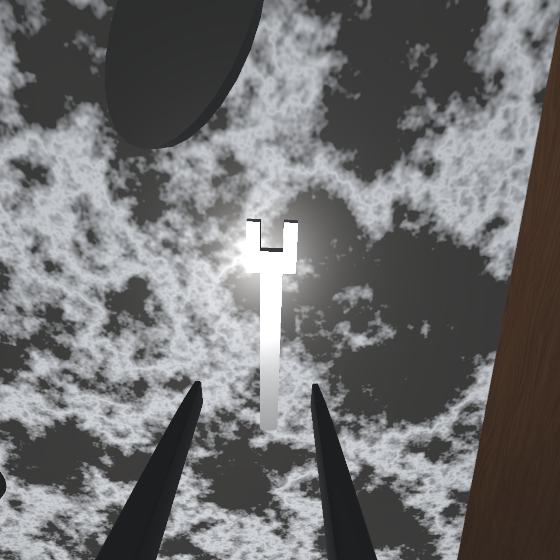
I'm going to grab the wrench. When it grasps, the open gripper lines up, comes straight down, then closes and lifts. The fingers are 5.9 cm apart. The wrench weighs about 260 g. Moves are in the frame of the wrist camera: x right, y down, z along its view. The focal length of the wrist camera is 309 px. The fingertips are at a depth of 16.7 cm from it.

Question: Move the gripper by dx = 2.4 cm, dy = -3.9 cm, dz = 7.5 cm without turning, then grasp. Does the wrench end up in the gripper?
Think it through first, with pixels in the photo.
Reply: Open fingertips: (257, 307) and (332, 309)
Their height above the table: 0.3 cm
Way in: clear.
The fingers overlap it by 0.6 cm from their tips.
Width at the pads: 1.7 cm
Once gripped, the pads press on it head-on.
Weight: about 260 g
Center of mass: (270, 329), 1.8 cm horizontally from the middle of where it's gripped
The pads can hold that.
Answer: Yes.

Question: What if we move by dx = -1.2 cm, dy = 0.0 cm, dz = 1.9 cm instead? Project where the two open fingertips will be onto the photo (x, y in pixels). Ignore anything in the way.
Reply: (189, 380) and (287, 382)

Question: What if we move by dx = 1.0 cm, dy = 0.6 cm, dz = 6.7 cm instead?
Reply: (237, 367) and (315, 368)

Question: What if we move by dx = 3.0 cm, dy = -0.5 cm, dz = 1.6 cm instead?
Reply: (259, 374) and (359, 376)

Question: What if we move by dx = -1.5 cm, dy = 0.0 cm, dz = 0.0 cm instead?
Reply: (175, 391) and (284, 394)

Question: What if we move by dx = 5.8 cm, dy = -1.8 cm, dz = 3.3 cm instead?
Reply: (303, 345) and (394, 347)

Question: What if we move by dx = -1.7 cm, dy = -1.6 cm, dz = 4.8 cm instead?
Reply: (195, 344) and (279, 346)

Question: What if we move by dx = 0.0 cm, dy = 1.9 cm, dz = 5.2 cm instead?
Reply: (221, 391) and (304, 393)
